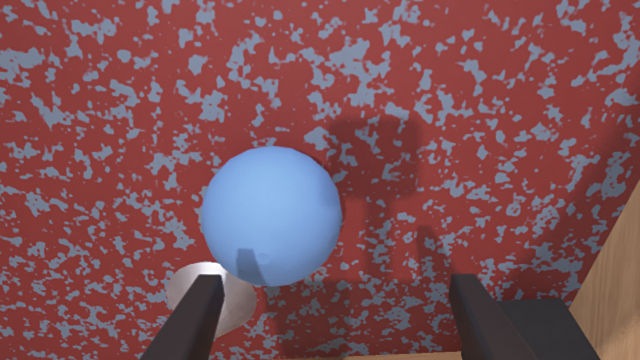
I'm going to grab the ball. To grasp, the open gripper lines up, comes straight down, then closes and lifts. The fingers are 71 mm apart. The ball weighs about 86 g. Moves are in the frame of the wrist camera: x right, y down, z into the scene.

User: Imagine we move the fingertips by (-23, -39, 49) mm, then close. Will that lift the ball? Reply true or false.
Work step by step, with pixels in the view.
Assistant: Open fingertips: (193, 166) and (360, 165)
Their height above the table: 41 mm
Way in: clear.
The fingers overlap it by 13 mm from their tips.
They only catch its edge, so the first finger pushes it aside.
Answer: false

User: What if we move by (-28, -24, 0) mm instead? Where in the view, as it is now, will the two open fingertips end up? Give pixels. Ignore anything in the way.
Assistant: (136, 210) and (360, 209)

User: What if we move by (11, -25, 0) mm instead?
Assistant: (258, 205) and (485, 204)

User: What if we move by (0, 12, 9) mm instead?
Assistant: (229, 313) and (441, 314)
